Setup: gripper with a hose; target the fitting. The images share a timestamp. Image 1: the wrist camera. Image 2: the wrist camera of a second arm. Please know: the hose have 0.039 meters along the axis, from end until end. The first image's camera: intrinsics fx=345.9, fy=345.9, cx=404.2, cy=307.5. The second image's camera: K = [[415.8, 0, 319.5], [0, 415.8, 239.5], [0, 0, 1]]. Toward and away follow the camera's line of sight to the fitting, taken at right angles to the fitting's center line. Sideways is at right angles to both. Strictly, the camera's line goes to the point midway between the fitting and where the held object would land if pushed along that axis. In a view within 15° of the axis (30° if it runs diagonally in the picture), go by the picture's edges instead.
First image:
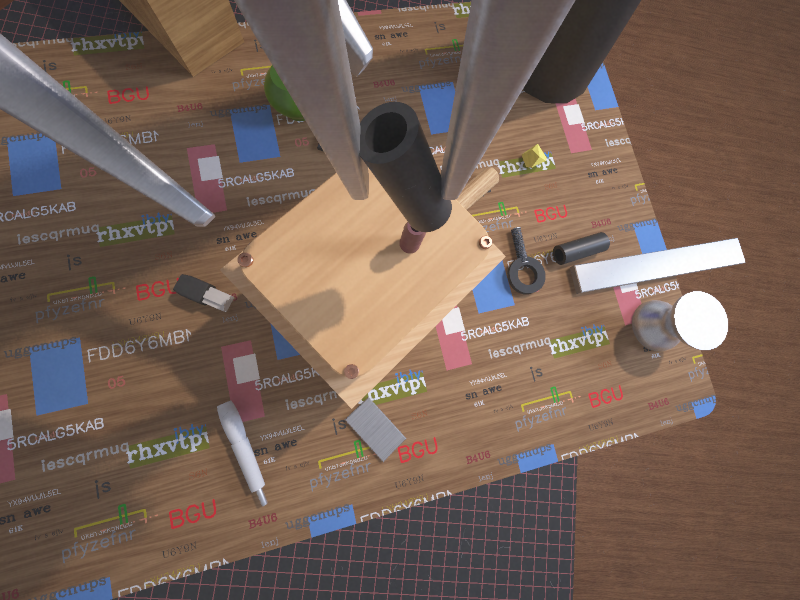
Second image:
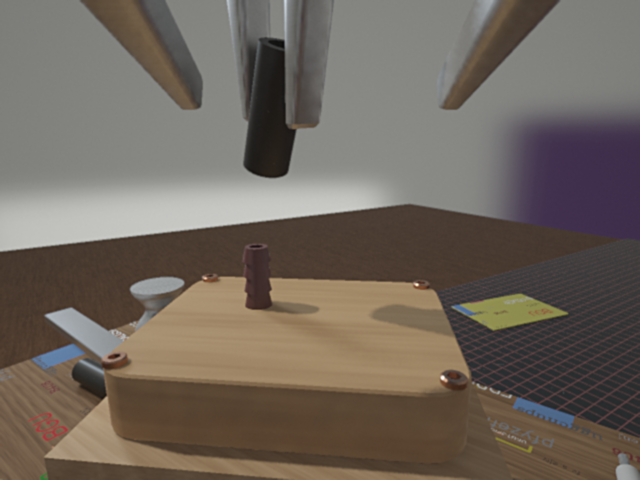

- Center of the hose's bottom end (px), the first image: (428, 210)
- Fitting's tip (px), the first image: (416, 226)
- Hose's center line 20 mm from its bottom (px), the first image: (411, 178)
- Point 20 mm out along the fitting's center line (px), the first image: (424, 205)
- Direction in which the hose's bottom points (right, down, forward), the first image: [0.32, 0.19, 0.93]
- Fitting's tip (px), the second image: (256, 246)
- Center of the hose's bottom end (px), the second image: (265, 167)
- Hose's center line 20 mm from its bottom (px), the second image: (275, 110)
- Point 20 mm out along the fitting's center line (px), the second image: (253, 189)
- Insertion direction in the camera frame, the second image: [0.01, 0.97, 0.23]
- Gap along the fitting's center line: 27 mm
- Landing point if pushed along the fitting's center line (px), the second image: (268, 244)
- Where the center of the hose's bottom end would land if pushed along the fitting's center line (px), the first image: (416, 238)
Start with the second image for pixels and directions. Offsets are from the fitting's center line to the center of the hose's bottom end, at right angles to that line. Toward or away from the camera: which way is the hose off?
Away from the camera
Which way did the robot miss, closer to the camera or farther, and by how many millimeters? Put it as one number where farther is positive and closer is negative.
+3 mm
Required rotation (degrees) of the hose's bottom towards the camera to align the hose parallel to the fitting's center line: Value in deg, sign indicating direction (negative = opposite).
+23
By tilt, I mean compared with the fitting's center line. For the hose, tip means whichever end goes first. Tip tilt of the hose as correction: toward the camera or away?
As correction, the tip should be tilted 23° toward the camera.
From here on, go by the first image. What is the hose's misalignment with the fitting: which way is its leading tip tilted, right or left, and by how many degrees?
Right, 24 degrees
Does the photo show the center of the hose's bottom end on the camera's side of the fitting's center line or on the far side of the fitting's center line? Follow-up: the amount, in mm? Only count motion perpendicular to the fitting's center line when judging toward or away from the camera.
5 mm to the camera's side
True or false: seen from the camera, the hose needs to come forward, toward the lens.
False
